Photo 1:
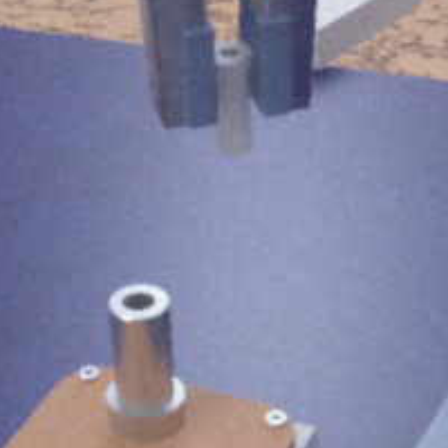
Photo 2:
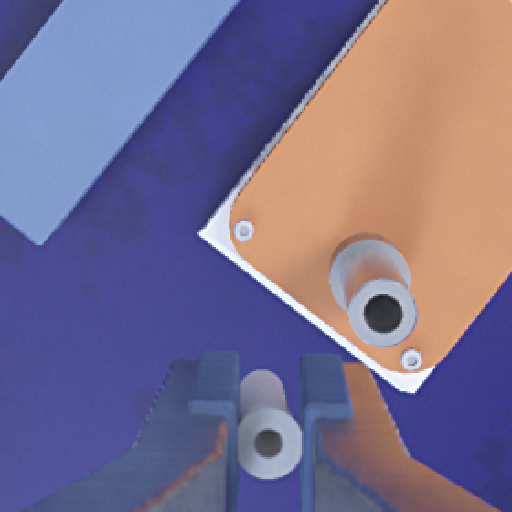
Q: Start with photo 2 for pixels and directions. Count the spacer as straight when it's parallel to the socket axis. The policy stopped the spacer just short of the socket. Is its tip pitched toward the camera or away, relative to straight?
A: Its tip is pitched away from the camera.
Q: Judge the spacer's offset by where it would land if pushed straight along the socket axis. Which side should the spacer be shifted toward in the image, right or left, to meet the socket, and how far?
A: Right, 22.4 mm
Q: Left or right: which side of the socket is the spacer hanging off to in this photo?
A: left
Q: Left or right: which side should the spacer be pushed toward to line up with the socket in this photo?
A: right
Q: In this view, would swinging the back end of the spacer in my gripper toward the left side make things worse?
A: No
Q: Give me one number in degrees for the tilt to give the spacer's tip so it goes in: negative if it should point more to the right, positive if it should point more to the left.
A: -4°
